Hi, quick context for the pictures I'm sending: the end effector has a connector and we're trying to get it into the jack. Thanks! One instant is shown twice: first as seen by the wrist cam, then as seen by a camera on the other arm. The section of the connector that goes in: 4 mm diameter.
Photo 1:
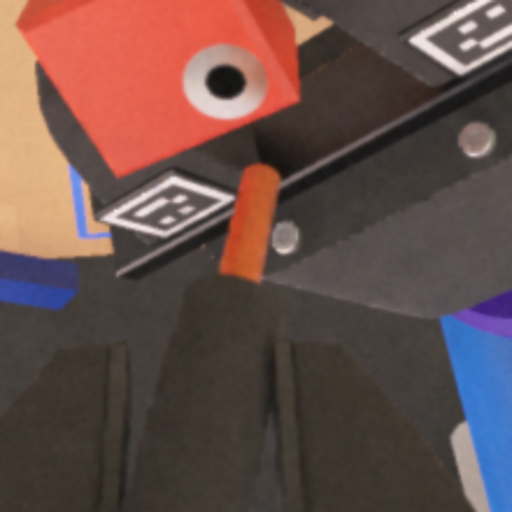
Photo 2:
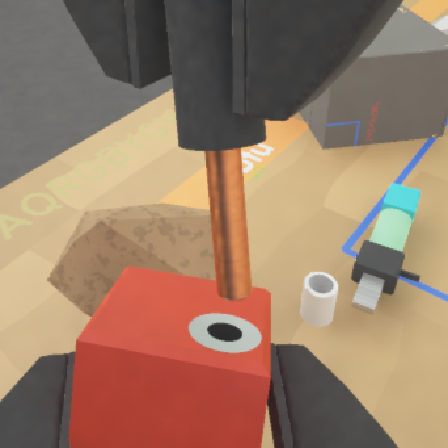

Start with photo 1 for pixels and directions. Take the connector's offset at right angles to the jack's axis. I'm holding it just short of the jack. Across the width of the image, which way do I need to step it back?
To the left.
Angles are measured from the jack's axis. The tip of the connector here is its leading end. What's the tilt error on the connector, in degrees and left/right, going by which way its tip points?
8° right
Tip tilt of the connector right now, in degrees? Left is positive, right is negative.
-8°
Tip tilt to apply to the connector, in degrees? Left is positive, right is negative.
+8°
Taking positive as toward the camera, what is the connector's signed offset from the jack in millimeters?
-6.1 mm
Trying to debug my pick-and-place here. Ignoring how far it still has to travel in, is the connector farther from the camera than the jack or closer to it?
Farther
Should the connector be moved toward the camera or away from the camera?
toward the camera
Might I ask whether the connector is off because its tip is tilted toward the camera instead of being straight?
Yes
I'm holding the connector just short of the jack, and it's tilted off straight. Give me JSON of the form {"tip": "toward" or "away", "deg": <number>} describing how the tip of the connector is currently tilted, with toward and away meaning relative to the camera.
{"tip": "toward", "deg": 7}
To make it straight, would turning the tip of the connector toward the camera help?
No
